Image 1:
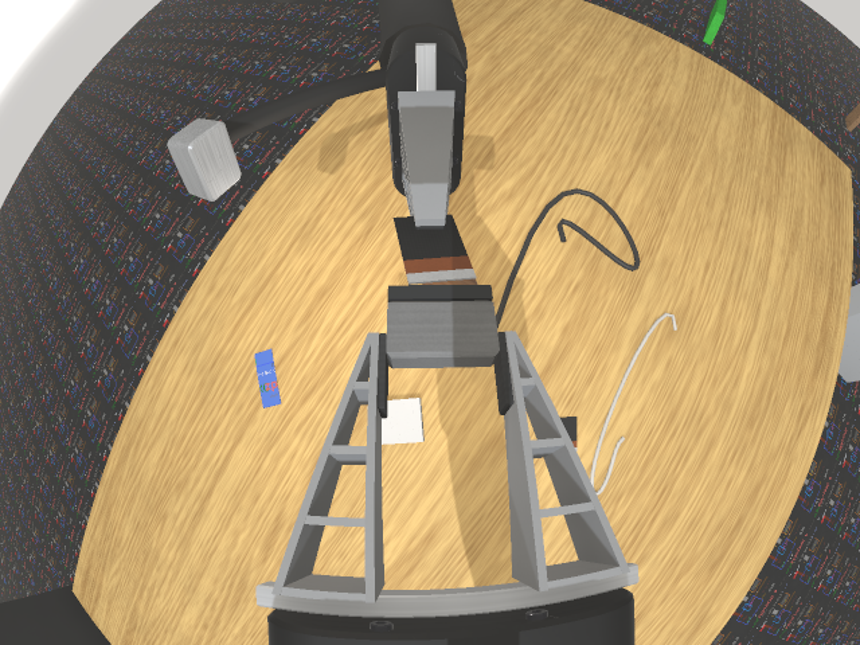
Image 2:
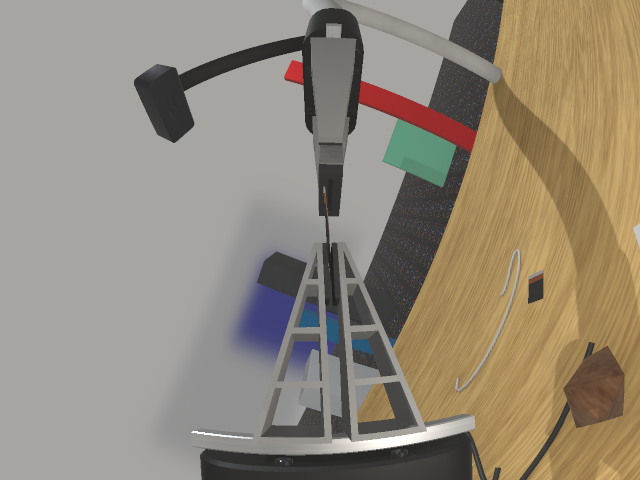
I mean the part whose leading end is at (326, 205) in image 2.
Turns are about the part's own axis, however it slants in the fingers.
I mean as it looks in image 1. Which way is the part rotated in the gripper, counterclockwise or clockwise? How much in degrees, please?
7 degrees clockwise

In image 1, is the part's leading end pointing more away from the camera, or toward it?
toward

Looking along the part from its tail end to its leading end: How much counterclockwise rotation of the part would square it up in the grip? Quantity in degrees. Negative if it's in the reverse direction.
-7

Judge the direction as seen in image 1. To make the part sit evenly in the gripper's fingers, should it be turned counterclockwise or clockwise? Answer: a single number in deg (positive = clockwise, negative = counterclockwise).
-7

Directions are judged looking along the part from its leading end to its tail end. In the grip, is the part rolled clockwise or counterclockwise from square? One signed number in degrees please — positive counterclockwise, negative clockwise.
-7
